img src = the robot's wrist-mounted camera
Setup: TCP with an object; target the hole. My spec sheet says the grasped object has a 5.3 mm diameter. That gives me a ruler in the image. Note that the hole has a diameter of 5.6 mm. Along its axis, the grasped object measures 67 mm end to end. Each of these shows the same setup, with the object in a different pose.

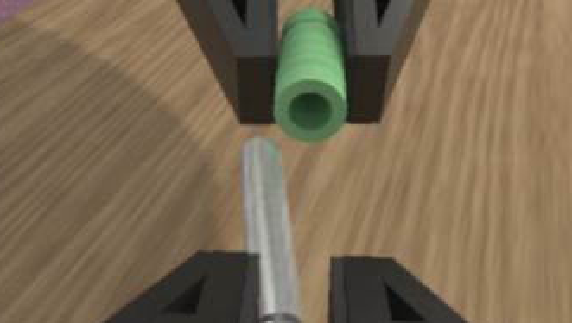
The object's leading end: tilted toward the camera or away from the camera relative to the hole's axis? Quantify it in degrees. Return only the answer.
Toward, 2.1°
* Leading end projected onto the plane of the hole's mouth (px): (260, 148)
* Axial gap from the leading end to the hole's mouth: 0.9 mm

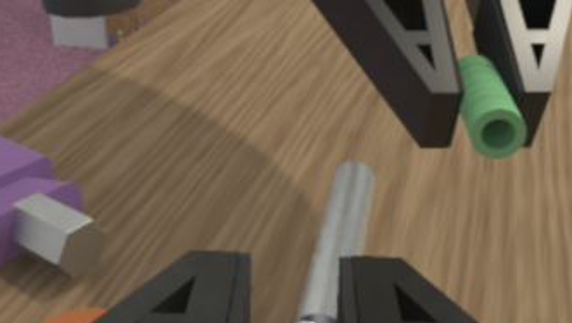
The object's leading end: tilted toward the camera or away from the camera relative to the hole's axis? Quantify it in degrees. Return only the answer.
Away, 3.0°
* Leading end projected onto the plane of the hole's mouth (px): (346, 89)
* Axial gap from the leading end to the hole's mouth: 27.0 mm

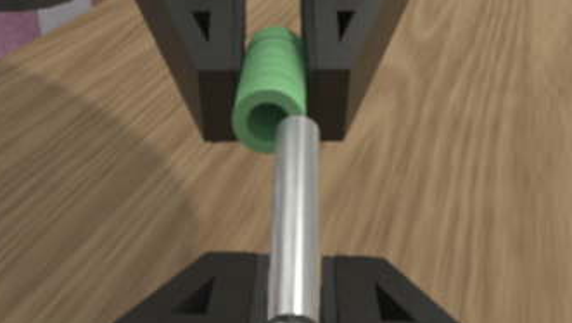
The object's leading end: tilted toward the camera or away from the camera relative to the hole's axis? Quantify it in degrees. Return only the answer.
Toward, 12.8°
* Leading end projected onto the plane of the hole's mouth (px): (297, 127)
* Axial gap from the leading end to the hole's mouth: 0.6 mm
